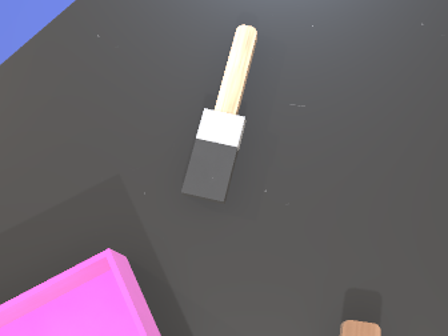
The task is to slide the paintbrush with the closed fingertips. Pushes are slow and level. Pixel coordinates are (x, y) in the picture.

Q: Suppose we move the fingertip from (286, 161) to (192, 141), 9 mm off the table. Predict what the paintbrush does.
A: It slides, and turns clockwise by about 30° (seen from above).
